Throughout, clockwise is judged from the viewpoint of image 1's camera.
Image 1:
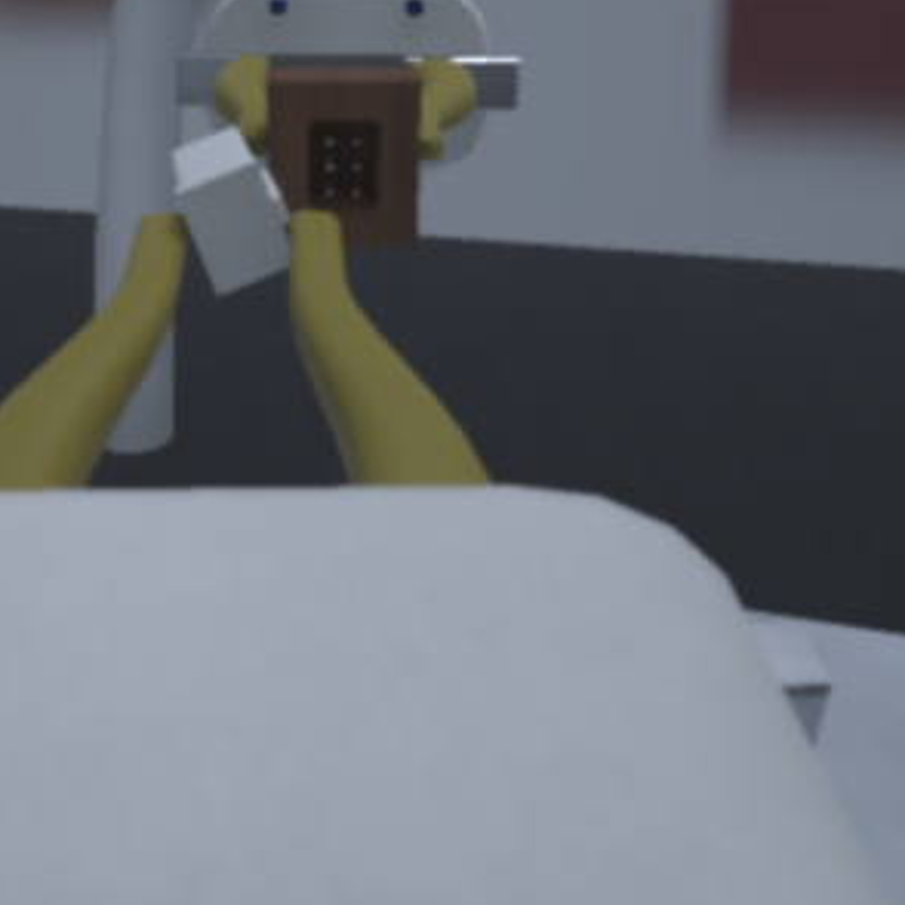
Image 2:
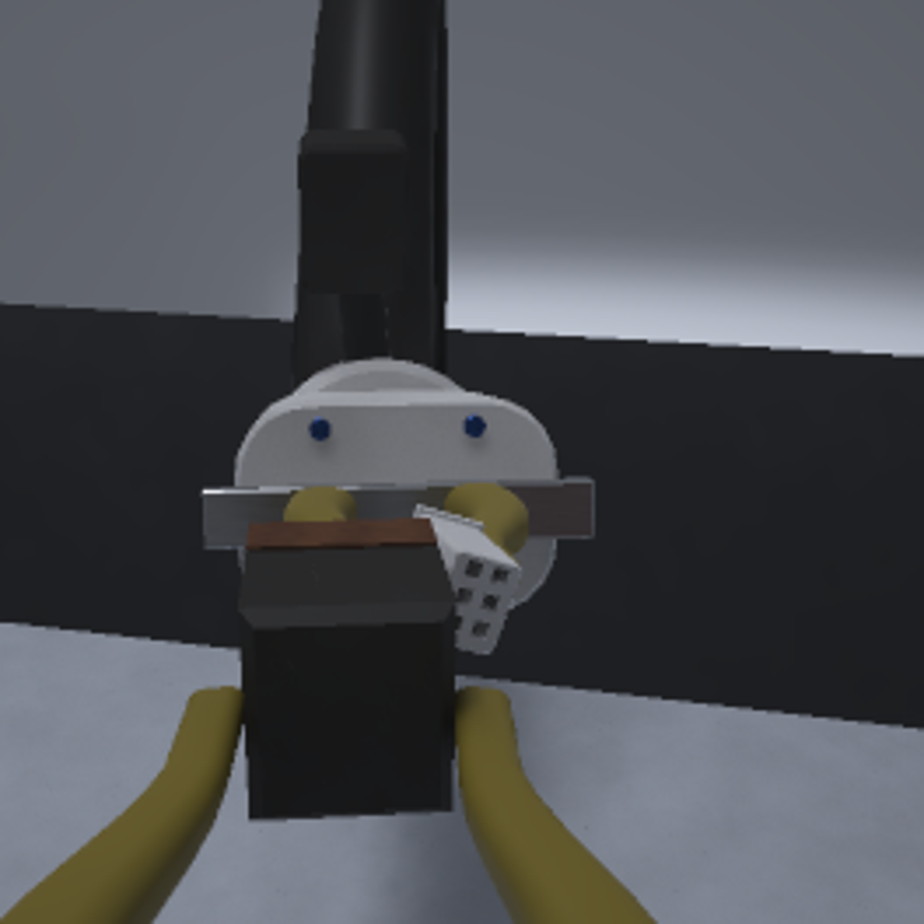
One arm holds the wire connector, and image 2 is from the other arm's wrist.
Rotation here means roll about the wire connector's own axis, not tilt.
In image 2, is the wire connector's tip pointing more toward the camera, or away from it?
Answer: Toward

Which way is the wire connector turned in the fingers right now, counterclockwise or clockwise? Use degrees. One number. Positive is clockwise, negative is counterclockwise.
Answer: -20
